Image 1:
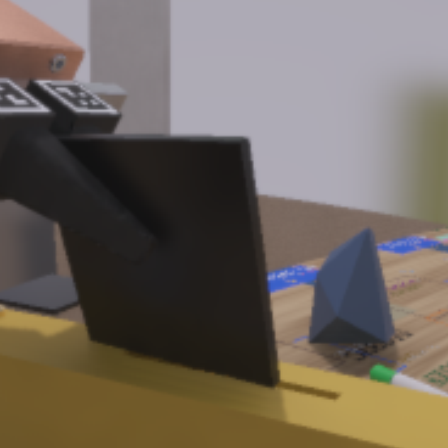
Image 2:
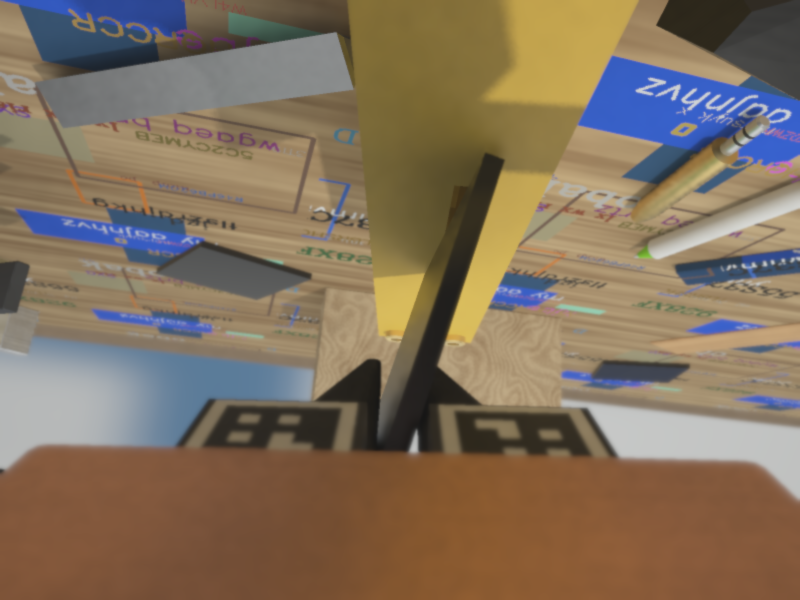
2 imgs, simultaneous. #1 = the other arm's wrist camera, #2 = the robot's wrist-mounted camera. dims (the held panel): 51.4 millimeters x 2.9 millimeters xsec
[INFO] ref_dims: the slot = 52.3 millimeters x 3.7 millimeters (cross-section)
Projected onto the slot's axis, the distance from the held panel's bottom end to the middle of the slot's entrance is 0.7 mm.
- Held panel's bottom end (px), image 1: [177, 359]
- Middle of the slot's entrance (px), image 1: [223, 372]
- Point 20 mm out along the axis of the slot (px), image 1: [224, 281]
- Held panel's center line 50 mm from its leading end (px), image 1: [131, 140]
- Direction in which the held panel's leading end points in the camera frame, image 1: [0.14, 0.79, 0.59]
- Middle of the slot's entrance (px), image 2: [452, 248]
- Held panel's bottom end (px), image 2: [456, 228]
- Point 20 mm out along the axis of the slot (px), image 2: [446, 352]
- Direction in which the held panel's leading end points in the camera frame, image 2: [0.32, -0.89, 0.32]
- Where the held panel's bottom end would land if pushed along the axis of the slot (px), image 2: [456, 224]
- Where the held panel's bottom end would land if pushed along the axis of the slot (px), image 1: [177, 362]

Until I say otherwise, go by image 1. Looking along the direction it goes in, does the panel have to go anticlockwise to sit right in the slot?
Yes

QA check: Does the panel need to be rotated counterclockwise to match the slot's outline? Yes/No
Yes

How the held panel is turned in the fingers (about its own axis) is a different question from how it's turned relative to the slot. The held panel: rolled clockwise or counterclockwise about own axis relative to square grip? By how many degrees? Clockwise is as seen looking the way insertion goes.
Clockwise, 7.1°

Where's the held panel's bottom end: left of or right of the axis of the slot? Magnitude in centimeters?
Left, 1.0 cm

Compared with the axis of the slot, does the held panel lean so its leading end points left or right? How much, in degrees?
Right, 9.1°

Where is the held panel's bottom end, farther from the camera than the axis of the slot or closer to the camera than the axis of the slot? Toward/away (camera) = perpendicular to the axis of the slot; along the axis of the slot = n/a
Farther

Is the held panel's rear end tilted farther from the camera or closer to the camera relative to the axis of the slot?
Closer

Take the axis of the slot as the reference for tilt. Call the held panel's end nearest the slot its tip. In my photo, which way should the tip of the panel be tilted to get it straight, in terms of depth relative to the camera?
Toward the camera
